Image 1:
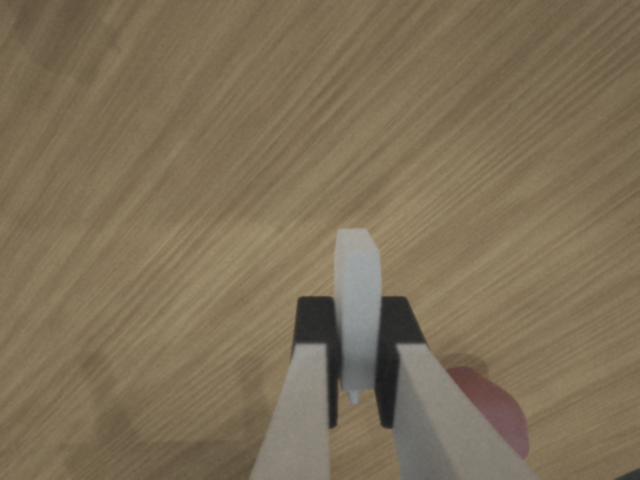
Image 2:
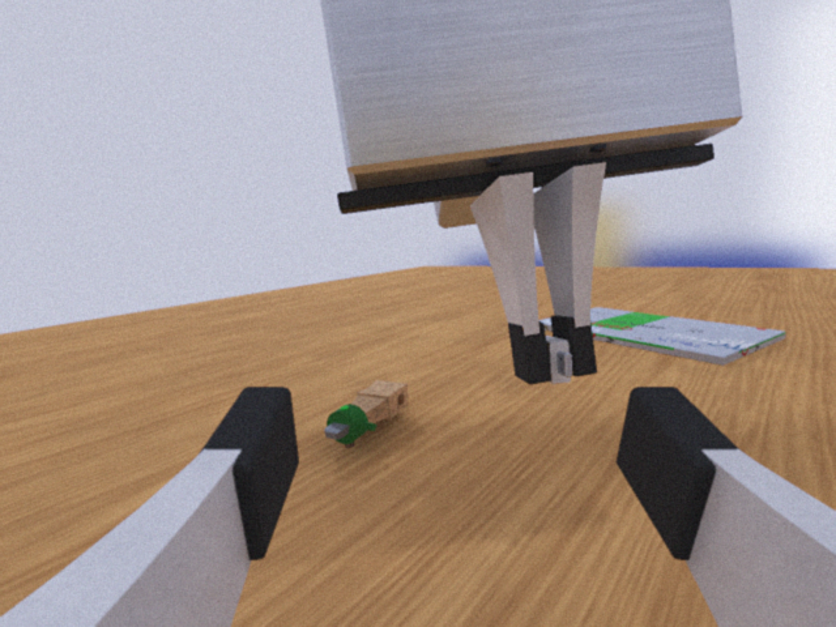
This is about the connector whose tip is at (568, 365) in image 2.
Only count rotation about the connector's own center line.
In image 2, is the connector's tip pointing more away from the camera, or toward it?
Toward
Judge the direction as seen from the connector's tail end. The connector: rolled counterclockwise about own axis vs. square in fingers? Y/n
Yes
